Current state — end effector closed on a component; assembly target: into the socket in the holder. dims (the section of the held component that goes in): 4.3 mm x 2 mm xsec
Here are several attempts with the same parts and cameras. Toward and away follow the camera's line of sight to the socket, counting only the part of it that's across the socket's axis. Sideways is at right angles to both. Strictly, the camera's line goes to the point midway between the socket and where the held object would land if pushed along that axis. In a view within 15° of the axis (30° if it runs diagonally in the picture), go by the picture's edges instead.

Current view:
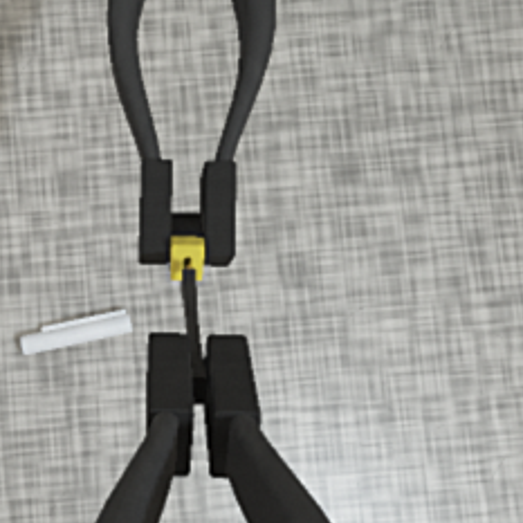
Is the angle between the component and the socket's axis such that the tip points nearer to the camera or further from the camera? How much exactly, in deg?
0°
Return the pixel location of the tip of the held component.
(187, 272)
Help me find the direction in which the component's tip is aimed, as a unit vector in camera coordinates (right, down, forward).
[0.04, -0.48, 0.87]

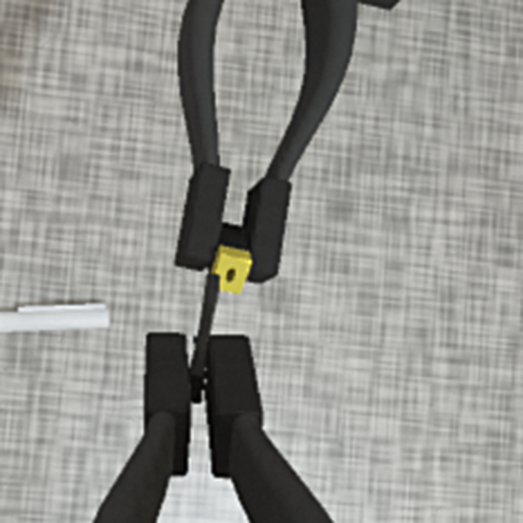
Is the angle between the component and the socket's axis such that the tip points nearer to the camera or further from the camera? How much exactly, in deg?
Further, 4°
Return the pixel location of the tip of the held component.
(213, 278)
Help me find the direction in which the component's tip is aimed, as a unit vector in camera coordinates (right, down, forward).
[0.19, -0.44, 0.88]

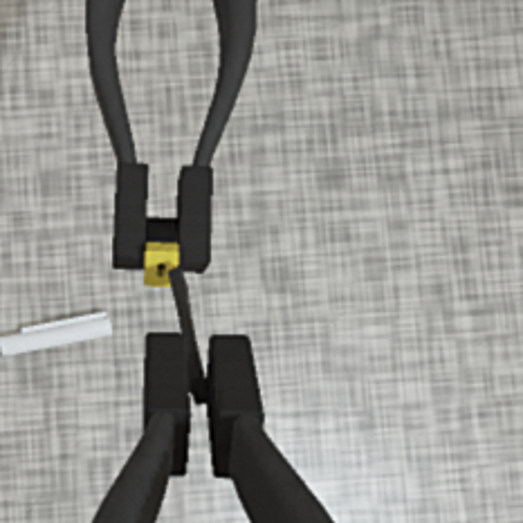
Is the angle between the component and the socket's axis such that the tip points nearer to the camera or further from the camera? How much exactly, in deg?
0°
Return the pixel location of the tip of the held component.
(176, 271)
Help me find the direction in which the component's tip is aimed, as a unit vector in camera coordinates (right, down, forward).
[-0.03, -0.49, 0.87]

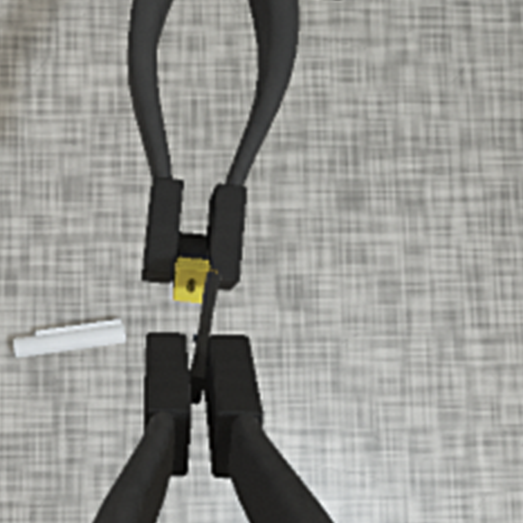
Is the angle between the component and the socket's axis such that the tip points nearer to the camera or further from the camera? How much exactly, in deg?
Further, 2°
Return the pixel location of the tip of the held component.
(213, 275)
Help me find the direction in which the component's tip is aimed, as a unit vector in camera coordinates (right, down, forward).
[0.18, -0.46, 0.87]

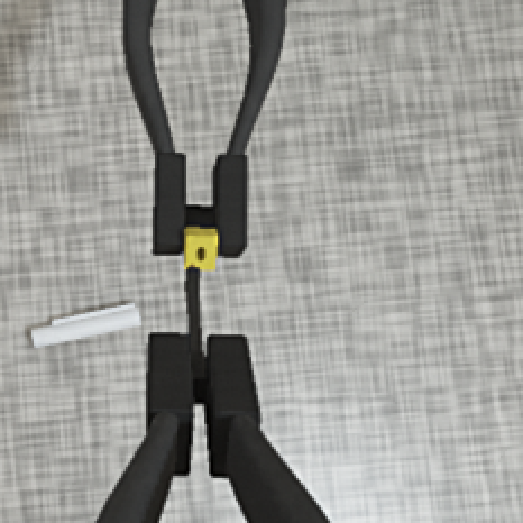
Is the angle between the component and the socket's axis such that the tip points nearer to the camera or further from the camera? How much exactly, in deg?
Nearer, 1°
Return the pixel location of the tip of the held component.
(191, 270)
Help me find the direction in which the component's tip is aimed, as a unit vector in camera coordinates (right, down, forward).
[0.06, -0.50, 0.87]

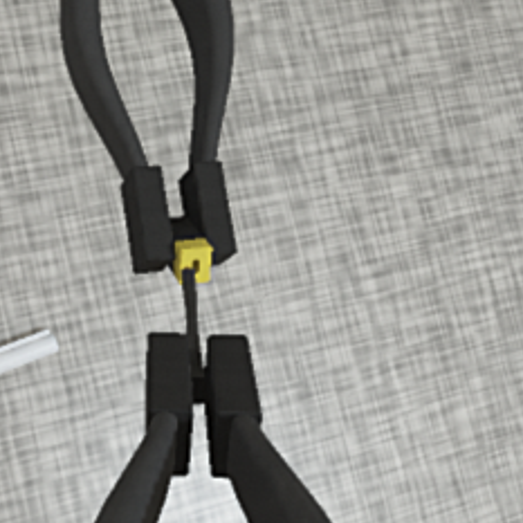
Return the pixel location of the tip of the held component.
(187, 272)
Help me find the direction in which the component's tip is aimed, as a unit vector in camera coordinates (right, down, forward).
[0.04, -0.48, 0.87]

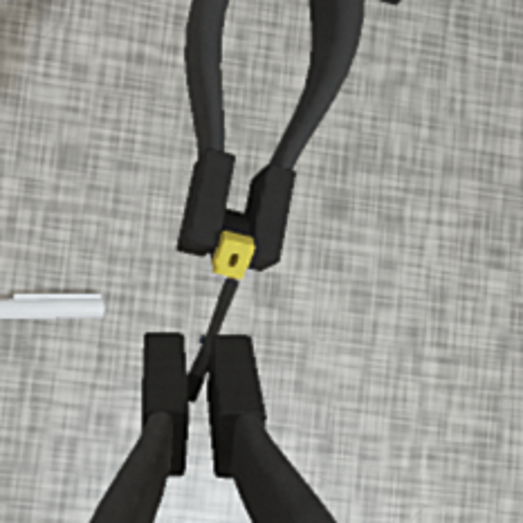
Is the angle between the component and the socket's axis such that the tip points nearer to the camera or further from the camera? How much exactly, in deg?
Further, 6°
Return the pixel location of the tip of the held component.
(231, 282)
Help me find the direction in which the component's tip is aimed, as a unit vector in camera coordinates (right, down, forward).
[0.29, -0.42, 0.86]
